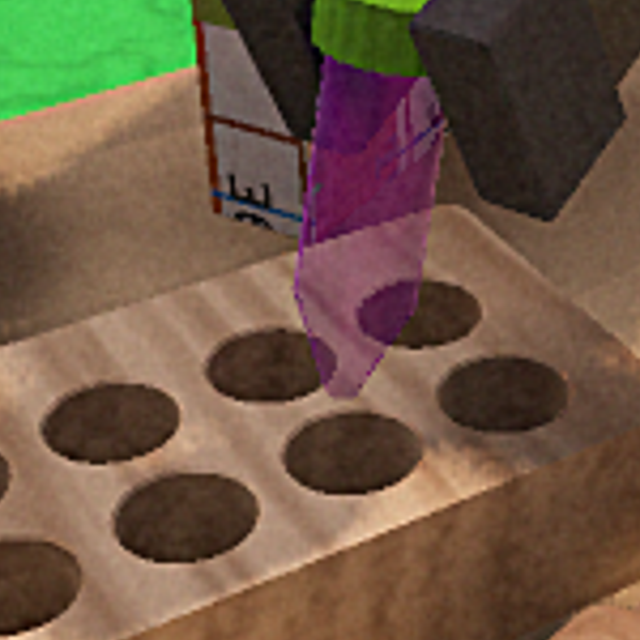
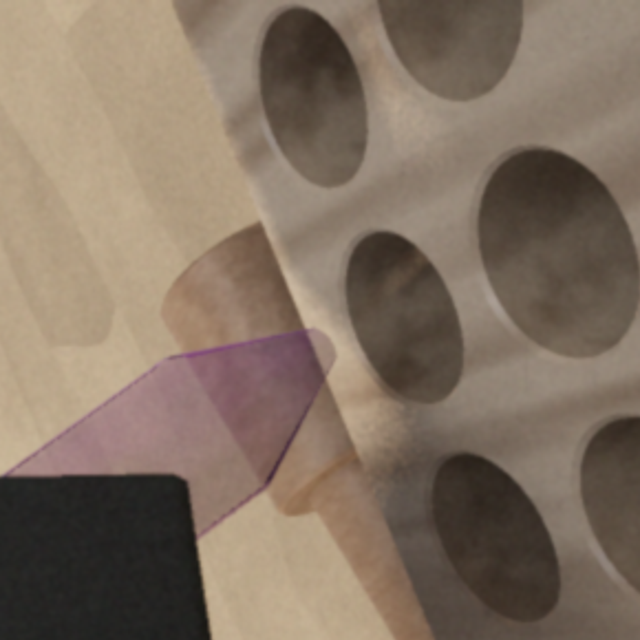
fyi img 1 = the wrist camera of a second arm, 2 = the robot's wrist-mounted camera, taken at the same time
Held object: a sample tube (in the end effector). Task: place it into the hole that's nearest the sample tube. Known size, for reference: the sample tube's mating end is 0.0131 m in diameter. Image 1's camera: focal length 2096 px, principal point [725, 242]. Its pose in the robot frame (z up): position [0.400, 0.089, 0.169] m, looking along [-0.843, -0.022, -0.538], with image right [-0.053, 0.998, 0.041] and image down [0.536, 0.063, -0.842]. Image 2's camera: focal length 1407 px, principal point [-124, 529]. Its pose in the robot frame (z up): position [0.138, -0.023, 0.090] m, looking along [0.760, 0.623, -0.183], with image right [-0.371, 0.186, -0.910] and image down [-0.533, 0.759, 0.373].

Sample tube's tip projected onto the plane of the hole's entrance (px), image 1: [345, 447]
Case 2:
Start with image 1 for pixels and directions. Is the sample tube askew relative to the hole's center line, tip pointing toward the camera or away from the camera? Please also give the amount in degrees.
Toward, 7 deg
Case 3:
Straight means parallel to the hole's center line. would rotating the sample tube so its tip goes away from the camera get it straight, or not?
yes
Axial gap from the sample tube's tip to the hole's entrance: 7.6 mm
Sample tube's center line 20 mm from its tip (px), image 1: [365, 226]
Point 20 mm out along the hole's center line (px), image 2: [186, 407]
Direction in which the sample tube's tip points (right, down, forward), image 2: [0.80, -0.57, 0.21]
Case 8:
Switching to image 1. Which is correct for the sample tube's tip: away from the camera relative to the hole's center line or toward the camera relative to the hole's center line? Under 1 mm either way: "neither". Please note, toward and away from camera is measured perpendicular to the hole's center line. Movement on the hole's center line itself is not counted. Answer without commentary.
neither
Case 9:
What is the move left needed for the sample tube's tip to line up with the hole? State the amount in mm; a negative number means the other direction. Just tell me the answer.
-0.8
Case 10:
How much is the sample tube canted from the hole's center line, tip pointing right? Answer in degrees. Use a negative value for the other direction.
-11
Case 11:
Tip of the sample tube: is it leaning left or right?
Left.
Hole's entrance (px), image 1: [352, 450]
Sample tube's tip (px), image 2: [321, 345]
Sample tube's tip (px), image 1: [341, 392]
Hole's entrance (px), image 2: [397, 320]
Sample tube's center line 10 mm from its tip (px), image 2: [229, 413]
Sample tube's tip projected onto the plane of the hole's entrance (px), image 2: [400, 312]
